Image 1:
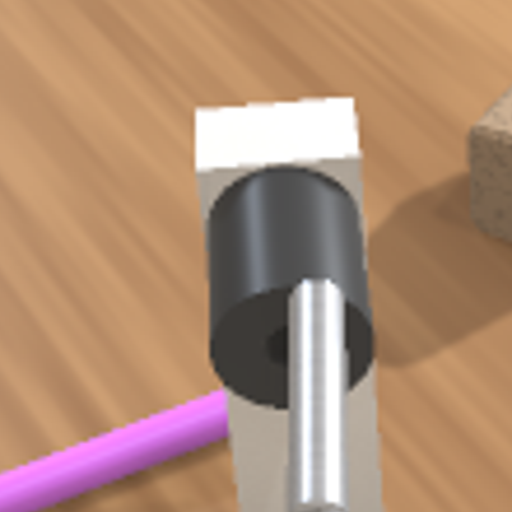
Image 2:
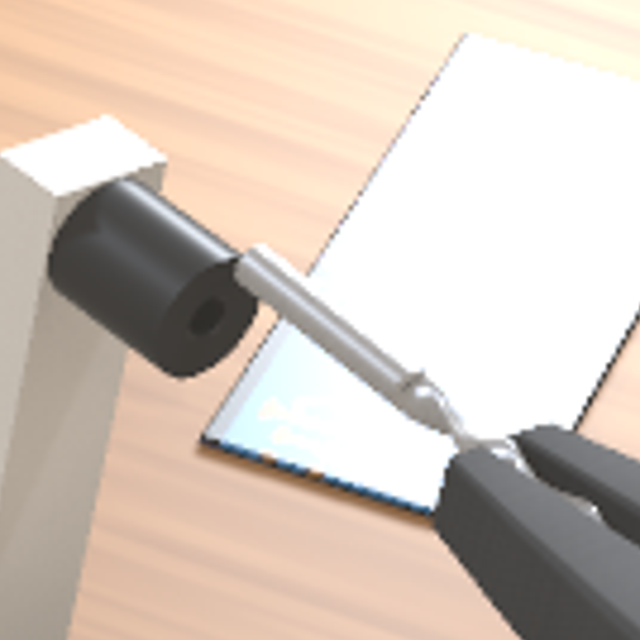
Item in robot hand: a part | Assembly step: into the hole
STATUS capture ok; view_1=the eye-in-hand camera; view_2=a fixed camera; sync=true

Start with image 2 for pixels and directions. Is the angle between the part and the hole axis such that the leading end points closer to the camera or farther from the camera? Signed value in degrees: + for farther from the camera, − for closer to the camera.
+2

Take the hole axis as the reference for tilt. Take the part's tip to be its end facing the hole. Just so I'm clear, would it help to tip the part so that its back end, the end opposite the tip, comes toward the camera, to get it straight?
No

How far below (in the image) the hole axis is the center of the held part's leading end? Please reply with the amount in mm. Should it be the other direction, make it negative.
-7.6

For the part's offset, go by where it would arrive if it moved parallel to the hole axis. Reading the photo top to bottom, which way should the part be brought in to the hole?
Toward the bottom

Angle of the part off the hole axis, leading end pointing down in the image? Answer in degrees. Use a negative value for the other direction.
-2

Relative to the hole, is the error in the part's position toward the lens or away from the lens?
Toward the lens

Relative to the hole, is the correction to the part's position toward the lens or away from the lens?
Away from the lens
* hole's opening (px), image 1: (292, 349)
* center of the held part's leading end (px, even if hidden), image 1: (316, 297)
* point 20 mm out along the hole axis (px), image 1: (303, 507)
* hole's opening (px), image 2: (209, 318)
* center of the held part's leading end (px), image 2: (250, 262)
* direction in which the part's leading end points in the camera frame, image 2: [-0.47, -0.57, 0.67]
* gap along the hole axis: 1.7 mm
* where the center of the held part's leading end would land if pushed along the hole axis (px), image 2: (240, 255)
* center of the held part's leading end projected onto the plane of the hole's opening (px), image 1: (315, 285)

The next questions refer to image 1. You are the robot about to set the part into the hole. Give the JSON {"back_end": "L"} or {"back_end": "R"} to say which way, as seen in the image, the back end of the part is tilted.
{"back_end": "L"}
